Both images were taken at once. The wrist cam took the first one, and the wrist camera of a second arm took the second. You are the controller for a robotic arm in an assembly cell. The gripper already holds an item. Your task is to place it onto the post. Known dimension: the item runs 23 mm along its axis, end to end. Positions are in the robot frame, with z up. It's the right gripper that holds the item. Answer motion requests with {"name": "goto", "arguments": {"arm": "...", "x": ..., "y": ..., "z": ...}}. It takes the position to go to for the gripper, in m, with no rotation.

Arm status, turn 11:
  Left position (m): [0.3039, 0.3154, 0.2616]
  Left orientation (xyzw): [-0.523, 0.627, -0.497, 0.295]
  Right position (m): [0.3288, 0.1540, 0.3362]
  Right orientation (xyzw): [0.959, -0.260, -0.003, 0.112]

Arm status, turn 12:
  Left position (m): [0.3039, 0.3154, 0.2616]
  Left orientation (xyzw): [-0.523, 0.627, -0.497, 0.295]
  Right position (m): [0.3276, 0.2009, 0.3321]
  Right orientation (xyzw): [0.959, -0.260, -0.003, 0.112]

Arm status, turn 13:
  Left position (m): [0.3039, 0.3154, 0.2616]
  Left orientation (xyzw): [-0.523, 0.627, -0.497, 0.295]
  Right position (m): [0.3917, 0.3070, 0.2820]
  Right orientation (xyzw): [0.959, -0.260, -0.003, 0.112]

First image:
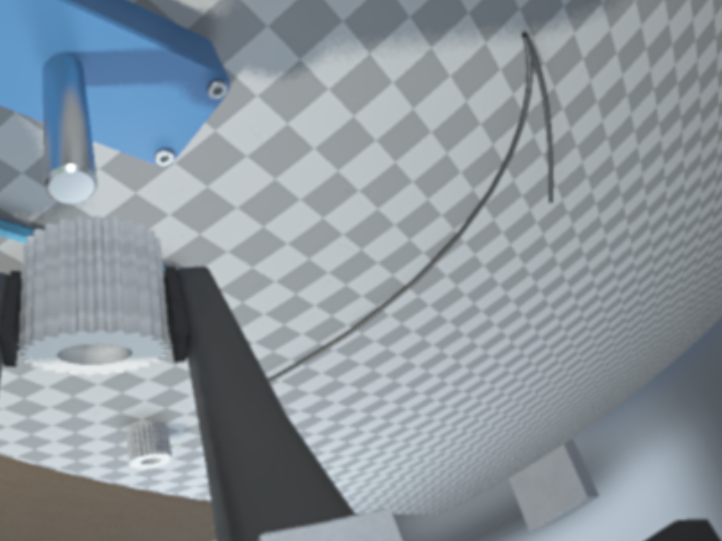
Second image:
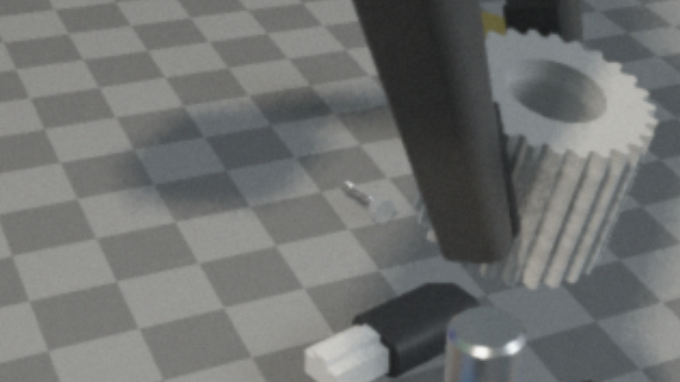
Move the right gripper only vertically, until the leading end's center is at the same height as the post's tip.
{"name": "goto", "arguments": {"arm": "right", "x": 0.3917, "y": 0.3070, "z": 0.2640}}
